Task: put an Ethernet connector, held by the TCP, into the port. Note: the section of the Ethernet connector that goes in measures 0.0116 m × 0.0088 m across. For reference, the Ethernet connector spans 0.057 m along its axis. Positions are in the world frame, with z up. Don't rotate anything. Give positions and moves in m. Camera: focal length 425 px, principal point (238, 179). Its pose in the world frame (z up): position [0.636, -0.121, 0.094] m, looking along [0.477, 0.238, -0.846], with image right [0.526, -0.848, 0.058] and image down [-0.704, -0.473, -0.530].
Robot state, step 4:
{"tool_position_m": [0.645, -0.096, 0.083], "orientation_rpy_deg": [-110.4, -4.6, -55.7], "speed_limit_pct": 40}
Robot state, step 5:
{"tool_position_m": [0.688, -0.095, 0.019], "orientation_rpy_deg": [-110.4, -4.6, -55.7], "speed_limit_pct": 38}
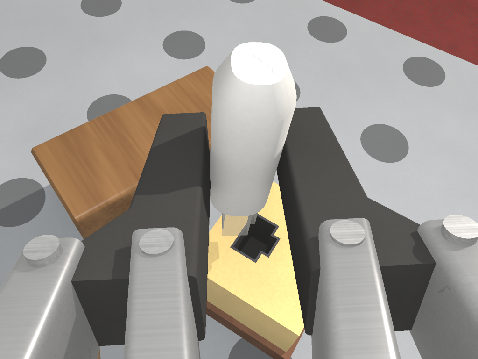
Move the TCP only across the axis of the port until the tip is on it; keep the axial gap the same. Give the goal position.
[0.690, -0.102, 0.019]
